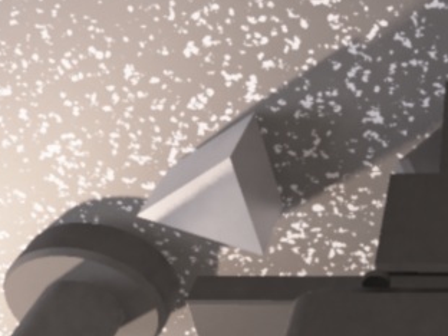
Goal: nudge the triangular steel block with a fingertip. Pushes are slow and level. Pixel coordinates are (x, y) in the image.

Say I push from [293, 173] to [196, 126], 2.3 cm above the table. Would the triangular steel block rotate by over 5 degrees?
Yes
